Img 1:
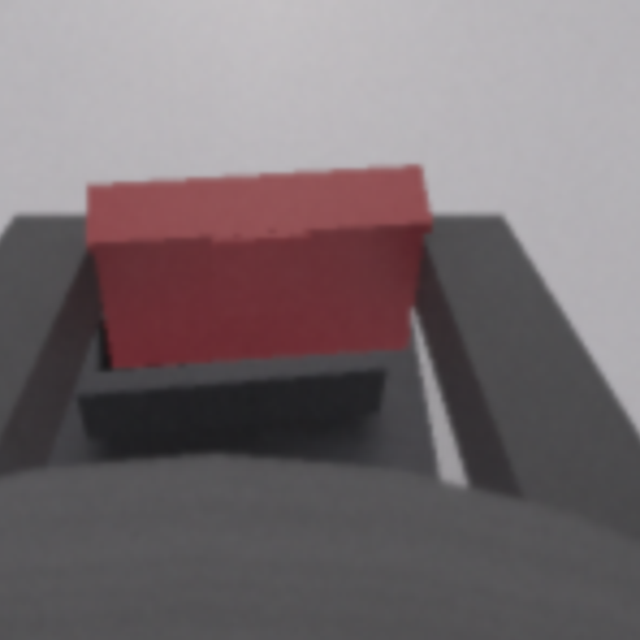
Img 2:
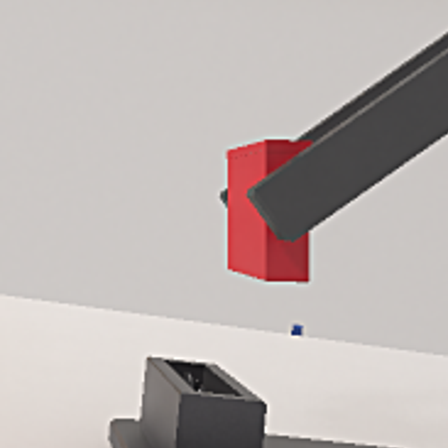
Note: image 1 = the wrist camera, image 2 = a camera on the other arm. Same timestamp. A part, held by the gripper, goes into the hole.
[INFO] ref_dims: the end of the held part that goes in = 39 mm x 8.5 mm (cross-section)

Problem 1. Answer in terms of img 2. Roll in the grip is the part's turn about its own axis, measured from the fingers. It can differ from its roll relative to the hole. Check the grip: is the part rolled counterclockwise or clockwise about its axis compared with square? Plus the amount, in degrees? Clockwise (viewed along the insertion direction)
counterclockwise, 5°

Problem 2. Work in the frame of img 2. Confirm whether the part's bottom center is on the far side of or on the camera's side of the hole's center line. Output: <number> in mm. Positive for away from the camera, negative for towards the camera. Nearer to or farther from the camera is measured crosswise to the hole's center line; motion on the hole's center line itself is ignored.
6.2

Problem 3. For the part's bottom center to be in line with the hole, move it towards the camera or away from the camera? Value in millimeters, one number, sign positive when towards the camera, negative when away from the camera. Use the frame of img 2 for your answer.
6.2

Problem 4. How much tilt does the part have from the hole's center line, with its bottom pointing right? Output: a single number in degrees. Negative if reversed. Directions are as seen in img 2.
6

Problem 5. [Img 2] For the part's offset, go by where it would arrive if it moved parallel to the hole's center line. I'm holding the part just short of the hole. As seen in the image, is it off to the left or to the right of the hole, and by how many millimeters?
To the right, 11.1 mm

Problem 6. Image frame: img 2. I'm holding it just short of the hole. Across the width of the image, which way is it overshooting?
To the right.

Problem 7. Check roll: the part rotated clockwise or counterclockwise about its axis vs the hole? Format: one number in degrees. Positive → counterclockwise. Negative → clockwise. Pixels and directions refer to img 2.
-1
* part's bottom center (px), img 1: (259, 333)
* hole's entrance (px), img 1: (228, 333)
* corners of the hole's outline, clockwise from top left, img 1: (96, 317), (353, 296), (361, 349), (98, 371)
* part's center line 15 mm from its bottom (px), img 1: (258, 266)
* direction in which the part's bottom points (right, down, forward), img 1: [0.00, 0.64, 0.77]
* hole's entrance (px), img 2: (200, 376)
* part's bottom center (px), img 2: (265, 275)
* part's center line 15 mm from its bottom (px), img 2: (265, 204)
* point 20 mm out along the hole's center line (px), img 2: (210, 280)
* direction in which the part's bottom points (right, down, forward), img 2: [-0.01, 1.00, -0.05]
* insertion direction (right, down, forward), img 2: [-0.11, 0.99, -0.05]
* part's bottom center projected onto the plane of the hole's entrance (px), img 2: (254, 380)
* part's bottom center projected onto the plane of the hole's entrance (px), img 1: (259, 404)
